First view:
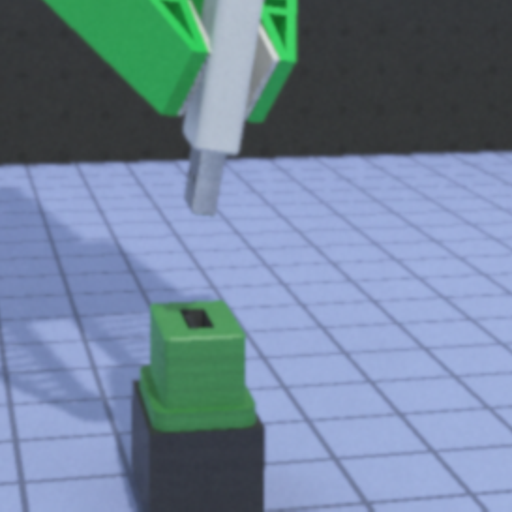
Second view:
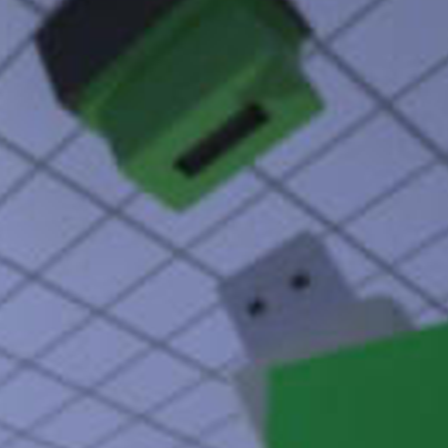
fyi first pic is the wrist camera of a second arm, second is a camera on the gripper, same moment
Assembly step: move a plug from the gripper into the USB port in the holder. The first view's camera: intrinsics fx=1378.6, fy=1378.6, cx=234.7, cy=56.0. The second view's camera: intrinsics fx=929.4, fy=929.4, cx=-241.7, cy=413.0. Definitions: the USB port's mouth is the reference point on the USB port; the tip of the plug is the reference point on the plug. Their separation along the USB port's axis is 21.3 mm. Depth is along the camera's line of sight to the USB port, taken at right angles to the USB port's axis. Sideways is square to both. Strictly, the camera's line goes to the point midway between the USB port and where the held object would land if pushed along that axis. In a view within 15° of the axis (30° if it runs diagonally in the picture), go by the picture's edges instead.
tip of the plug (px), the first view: (199,207)
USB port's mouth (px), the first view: (196,318)
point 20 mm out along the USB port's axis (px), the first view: (197,212)
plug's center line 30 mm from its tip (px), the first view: (225,46)
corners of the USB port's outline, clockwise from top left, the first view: (178,309), (204,308), (215,327), (188,329)
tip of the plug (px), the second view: (266,262)
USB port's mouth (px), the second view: (220,141)
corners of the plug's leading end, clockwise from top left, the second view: (211,285), (306,226), (323,238), (229,295)
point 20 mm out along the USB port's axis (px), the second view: (275,246)
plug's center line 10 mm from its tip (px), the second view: (303,329)
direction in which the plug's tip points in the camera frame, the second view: [-0.15, -0.85, 0.50]
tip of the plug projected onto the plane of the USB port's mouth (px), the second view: (209,150)
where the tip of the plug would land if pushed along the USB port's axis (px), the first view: (198,321)
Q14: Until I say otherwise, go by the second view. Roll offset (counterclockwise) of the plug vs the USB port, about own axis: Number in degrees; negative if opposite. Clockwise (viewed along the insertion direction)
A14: -1.2
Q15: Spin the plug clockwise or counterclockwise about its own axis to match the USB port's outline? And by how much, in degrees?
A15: counterclockwise, 1.2°
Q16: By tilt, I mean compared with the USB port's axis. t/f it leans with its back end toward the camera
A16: false
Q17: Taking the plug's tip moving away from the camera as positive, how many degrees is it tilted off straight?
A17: -8.4°
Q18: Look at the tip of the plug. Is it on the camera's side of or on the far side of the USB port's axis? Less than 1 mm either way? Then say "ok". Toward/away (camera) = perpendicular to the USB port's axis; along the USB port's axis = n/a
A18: ok
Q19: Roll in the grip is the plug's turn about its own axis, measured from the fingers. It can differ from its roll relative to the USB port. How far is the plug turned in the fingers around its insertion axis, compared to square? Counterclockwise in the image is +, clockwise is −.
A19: -19.8°
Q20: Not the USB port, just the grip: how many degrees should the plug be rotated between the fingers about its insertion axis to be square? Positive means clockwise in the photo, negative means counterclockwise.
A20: -19.8°
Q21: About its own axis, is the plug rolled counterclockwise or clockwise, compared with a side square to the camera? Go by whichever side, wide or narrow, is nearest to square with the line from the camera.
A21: counterclockwise
